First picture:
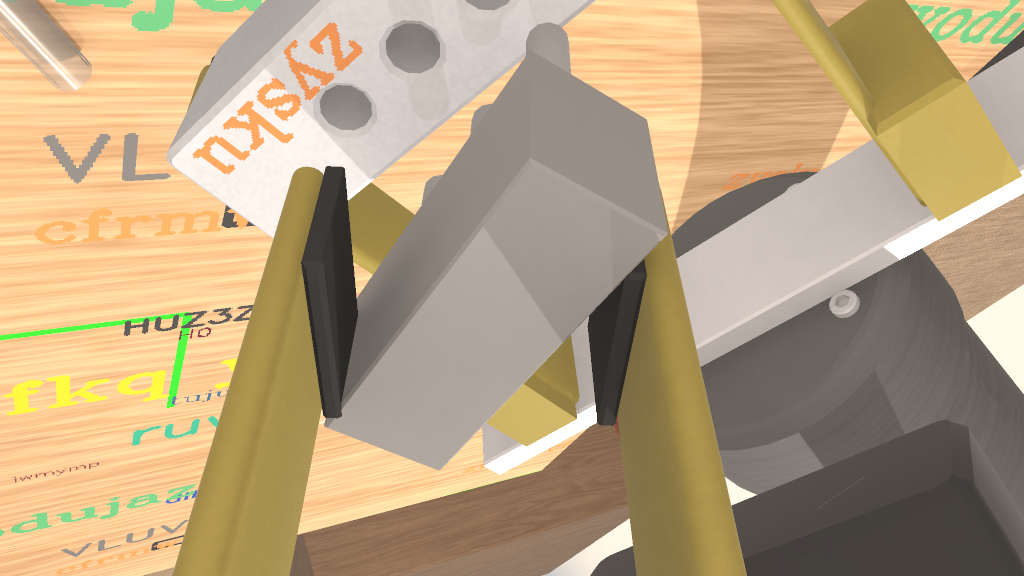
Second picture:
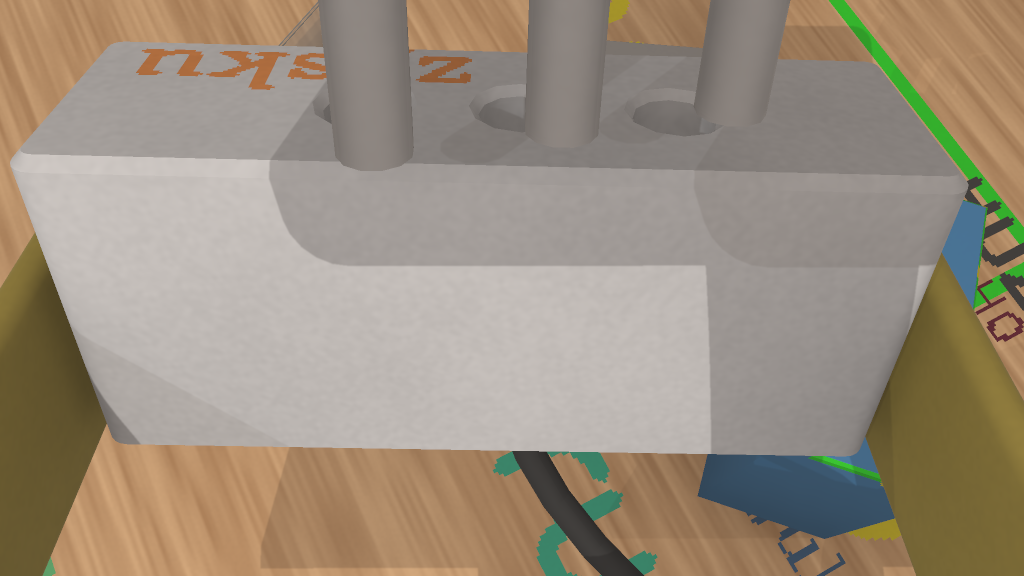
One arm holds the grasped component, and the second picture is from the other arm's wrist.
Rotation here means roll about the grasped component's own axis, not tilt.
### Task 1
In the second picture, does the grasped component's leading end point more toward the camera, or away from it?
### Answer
away
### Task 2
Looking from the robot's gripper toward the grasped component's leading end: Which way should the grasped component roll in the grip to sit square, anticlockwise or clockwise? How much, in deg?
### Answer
29° anticlockwise
